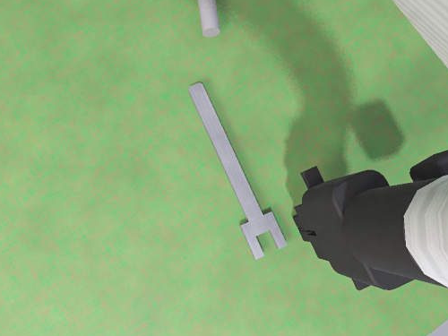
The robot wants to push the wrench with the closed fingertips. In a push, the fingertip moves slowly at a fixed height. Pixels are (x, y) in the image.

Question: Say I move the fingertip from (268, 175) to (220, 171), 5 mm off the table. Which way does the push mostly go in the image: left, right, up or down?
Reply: left

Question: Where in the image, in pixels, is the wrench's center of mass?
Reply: (234, 174)

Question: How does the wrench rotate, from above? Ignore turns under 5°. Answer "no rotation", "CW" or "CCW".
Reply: no rotation
